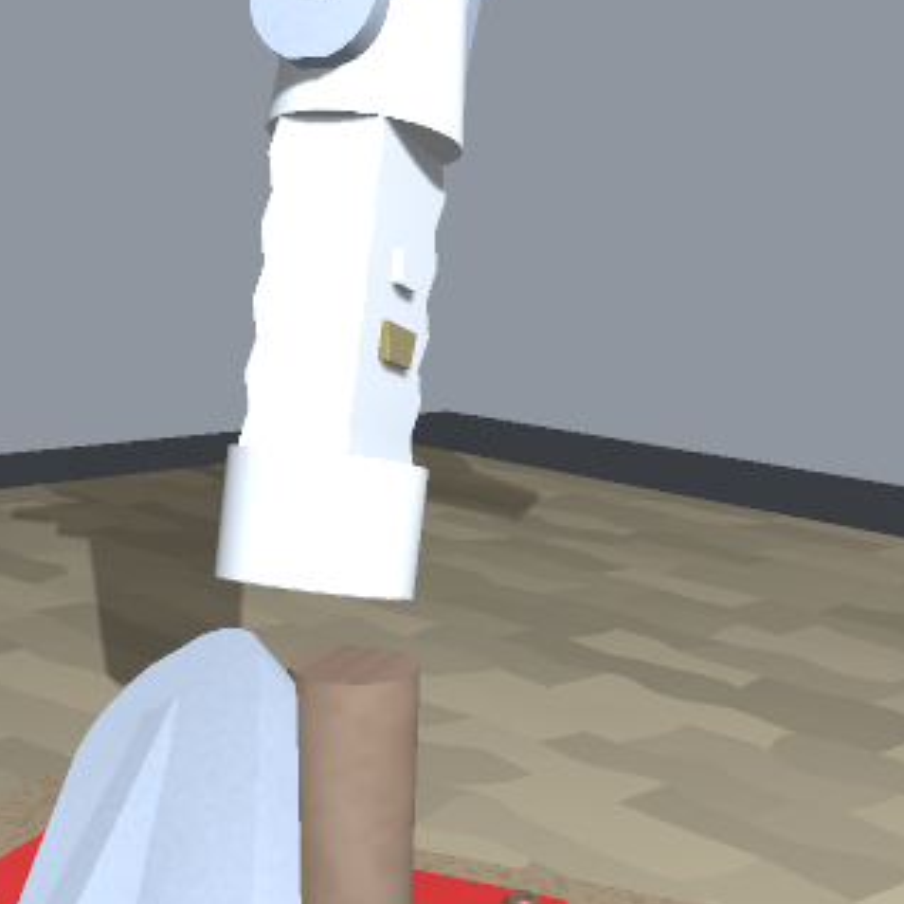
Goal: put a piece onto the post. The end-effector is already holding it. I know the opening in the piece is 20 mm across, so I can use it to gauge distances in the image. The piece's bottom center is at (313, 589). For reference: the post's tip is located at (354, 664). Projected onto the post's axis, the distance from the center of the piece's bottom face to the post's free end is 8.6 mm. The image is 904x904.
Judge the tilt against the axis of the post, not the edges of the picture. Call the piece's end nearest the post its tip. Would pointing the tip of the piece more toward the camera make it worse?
Yes
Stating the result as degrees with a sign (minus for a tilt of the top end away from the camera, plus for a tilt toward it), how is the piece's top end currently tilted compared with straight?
-12.4°
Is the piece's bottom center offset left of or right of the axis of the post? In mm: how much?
left, 5.9 mm
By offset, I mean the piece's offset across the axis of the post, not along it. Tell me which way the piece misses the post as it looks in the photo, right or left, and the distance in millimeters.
Left, 5.9 millimeters
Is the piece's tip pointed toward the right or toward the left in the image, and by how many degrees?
Toward the left, 5.6°
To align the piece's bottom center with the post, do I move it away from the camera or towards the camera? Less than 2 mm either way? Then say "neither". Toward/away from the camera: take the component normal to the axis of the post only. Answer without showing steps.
towards
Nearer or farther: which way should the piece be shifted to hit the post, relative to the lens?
Nearer
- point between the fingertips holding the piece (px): (356, 100)
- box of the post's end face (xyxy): [288, 645, 419, 684]
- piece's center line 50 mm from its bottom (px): (353, 234)
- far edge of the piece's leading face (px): (313, 586)
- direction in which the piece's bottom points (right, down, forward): [-0.12, 0.99, 0.10]
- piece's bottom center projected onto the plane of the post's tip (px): (313, 646)
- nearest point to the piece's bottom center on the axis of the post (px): (355, 605)
